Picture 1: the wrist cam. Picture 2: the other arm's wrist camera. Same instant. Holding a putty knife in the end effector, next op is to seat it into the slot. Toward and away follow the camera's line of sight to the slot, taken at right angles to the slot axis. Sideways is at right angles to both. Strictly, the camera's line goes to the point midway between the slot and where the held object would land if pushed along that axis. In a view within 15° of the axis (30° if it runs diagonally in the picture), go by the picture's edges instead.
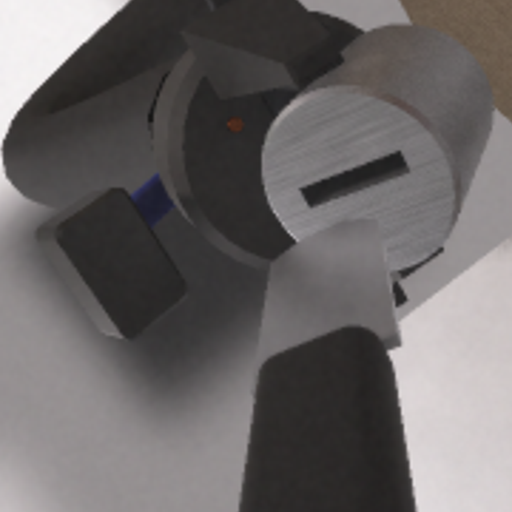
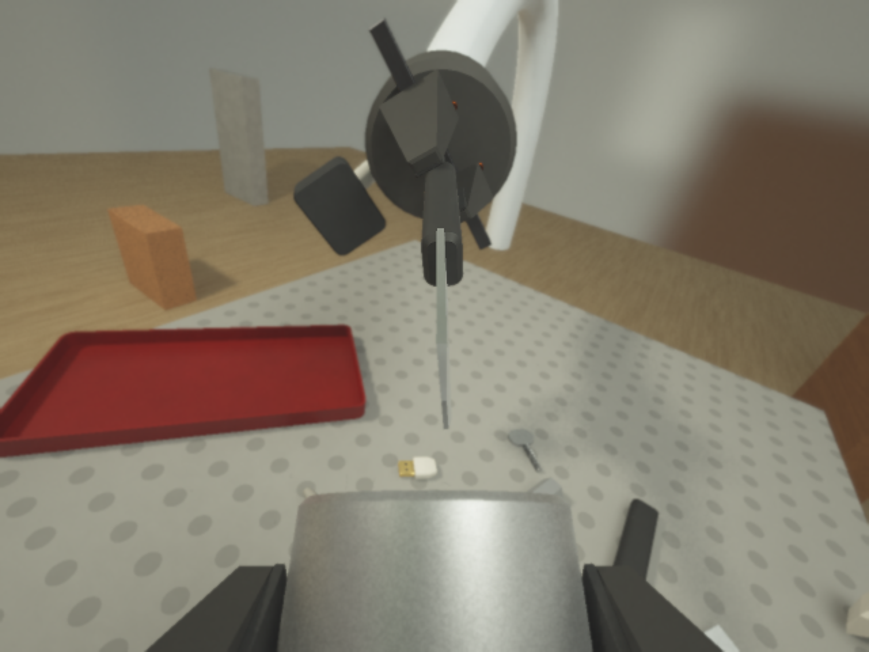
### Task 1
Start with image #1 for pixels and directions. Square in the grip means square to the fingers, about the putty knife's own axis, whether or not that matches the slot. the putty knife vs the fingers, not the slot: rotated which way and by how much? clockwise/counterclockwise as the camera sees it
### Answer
counterclockwise, 24°

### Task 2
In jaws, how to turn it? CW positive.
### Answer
+24°

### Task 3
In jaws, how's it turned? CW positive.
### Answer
-24°

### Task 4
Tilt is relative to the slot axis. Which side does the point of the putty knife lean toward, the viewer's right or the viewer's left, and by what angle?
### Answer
The viewer's left, 12°

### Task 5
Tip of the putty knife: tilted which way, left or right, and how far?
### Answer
12° to the left

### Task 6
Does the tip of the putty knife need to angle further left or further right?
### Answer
Further right

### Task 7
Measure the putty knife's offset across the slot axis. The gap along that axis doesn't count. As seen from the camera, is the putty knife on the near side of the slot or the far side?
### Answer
far

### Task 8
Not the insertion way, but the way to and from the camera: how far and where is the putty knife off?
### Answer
5 mm too far from the camera

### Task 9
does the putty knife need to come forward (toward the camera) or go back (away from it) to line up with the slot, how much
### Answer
forward, 5 mm

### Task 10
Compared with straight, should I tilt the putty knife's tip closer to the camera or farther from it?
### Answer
Closer to the camera.

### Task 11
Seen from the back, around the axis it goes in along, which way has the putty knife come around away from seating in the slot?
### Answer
Clockwise
